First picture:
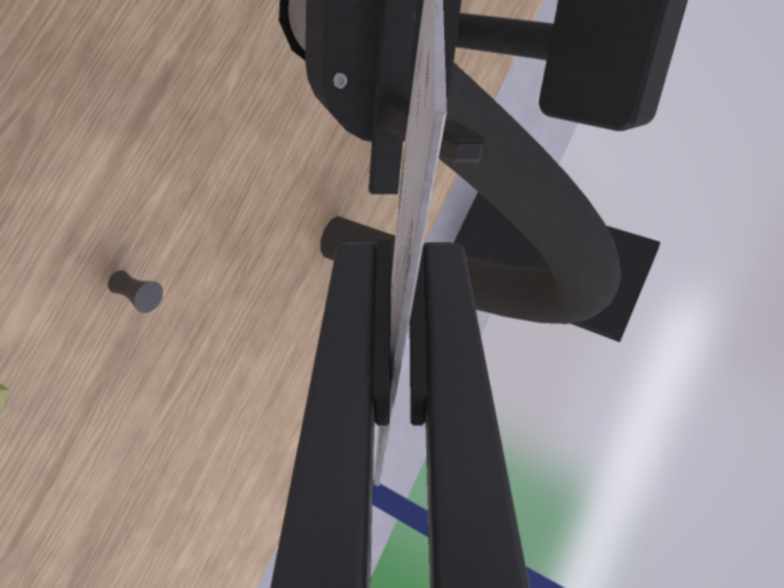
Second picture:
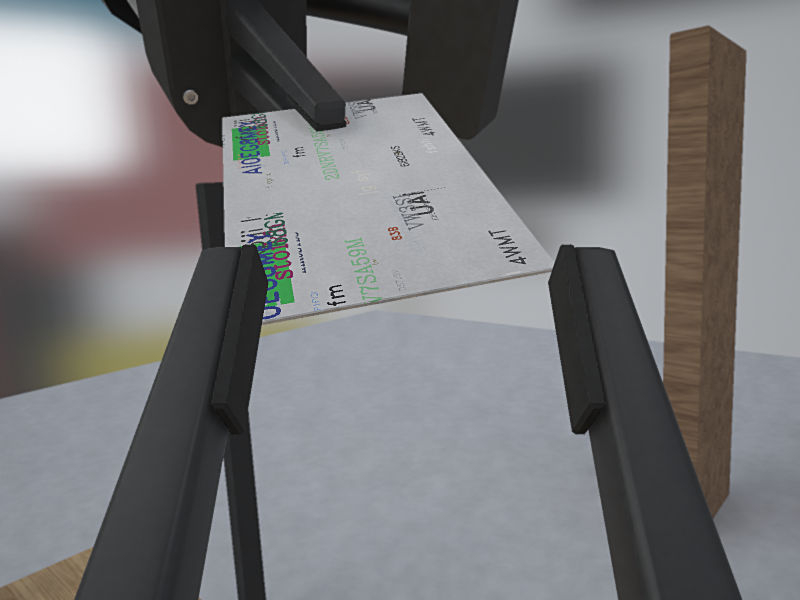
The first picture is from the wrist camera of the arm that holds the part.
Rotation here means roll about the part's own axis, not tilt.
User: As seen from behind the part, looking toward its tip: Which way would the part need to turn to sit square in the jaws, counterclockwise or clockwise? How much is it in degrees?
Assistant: counterclockwise, 7°
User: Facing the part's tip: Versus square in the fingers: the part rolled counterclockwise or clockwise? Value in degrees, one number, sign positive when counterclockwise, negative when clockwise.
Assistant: +7
